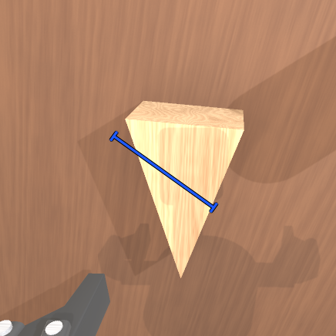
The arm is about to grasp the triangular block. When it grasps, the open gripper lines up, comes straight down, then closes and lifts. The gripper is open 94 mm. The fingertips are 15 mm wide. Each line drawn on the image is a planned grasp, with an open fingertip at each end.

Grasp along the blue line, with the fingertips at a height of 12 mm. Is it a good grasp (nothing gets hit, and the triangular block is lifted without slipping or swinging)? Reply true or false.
true
